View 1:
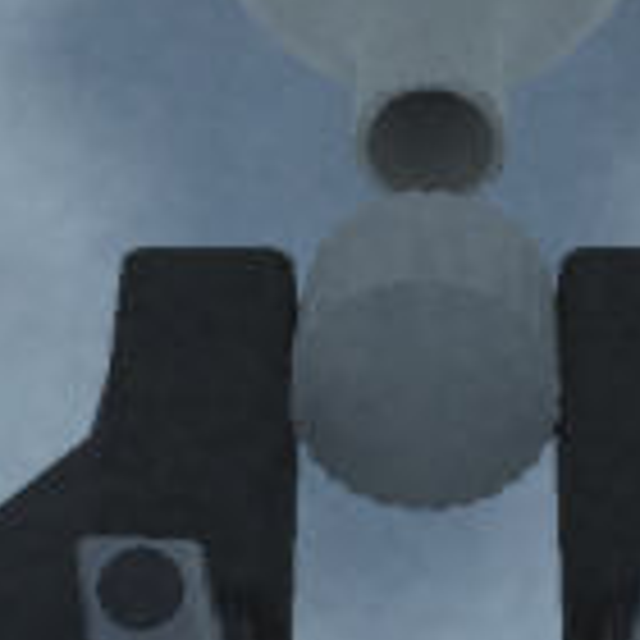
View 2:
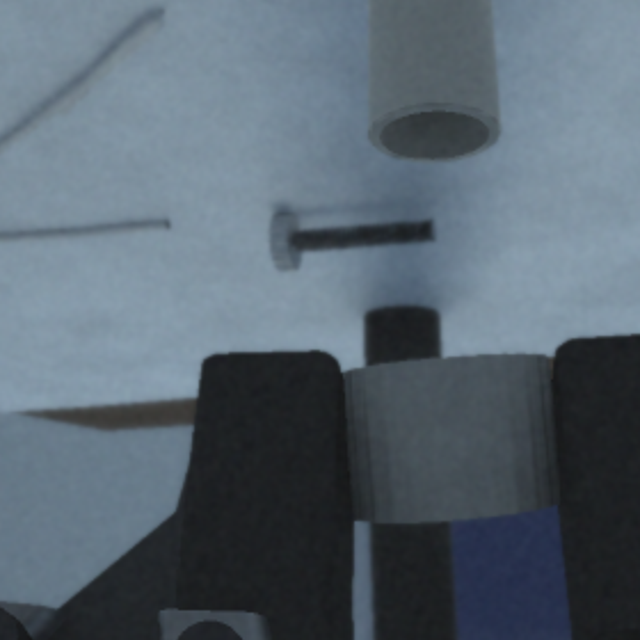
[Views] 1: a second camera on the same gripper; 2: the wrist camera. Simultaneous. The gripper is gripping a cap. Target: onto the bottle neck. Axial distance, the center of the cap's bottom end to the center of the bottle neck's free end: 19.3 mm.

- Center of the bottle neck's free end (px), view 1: [430, 145]
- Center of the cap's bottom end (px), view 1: [429, 303]
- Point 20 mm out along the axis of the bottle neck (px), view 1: [431, 310]
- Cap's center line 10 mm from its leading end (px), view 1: [424, 389]
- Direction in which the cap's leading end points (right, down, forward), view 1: [0.03, -0.48, 0.87]
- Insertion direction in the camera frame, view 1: [0.00, -0.58, 0.82]
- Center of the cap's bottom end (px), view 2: [445, 366]
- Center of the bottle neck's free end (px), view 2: [434, 136]
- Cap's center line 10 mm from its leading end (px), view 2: [456, 496]
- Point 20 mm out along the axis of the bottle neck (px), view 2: [444, 374]
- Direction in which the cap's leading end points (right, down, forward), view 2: [-0.09, -0.96, 0.25]
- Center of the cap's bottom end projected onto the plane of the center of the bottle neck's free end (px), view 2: [435, 136]
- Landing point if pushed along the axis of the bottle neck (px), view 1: [429, 144]
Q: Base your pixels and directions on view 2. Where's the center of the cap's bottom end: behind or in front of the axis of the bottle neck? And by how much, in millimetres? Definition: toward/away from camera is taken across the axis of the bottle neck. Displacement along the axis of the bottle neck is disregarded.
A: 0.1 mm behind
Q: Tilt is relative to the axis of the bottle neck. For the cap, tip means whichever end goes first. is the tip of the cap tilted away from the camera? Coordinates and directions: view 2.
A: no
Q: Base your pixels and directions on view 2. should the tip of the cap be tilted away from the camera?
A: yes
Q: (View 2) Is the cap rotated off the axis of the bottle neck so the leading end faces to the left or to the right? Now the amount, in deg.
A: 2 degrees left
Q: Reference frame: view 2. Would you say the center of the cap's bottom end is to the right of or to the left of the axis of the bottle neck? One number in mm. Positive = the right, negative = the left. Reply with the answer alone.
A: 0.1
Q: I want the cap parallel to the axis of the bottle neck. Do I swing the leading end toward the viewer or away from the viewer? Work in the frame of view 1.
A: Toward
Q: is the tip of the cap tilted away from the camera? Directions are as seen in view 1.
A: yes
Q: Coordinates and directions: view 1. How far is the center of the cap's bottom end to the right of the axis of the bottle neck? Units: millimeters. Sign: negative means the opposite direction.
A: -0.1
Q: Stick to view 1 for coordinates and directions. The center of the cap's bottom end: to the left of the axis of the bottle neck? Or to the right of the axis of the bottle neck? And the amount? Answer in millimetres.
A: 0.1 mm left
